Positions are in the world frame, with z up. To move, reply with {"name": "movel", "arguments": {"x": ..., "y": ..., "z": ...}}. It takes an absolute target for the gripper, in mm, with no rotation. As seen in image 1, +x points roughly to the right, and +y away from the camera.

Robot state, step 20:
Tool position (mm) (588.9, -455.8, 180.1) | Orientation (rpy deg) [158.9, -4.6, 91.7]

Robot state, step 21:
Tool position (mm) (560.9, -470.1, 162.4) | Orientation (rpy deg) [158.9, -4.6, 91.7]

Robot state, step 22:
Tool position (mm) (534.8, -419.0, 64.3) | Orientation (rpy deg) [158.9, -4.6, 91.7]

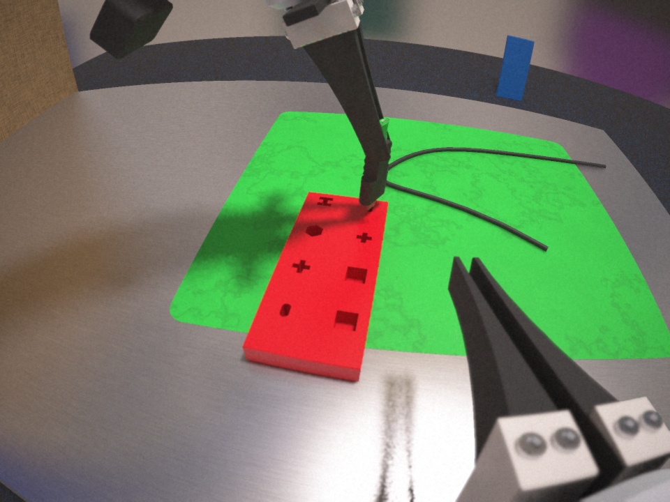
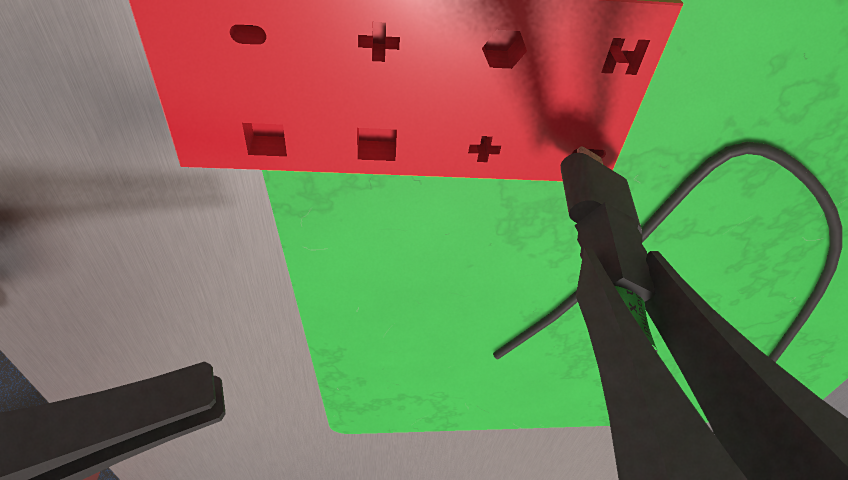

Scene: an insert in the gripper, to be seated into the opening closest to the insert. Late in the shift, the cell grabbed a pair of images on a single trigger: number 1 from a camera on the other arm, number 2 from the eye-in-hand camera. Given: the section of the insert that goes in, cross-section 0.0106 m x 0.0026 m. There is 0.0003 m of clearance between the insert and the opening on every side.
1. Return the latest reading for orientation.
[158.9, -4.6, 91.7]

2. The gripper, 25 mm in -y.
{"name": "movel", "arguments": {"x": 534.8, "y": -444.0, "z": 64.3}}
